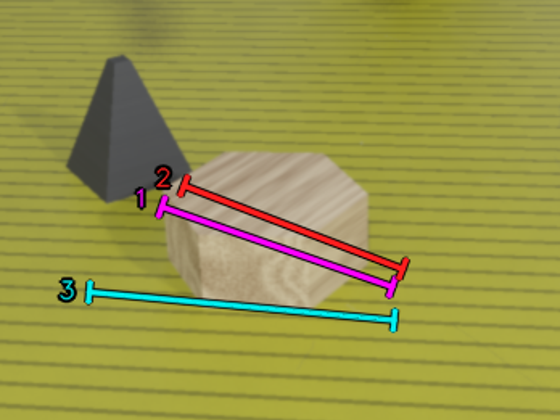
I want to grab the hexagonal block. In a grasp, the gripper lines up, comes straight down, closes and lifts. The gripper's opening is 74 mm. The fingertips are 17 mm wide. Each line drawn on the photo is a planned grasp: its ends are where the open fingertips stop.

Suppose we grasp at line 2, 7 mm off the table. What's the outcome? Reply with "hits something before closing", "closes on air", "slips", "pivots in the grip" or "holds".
holds
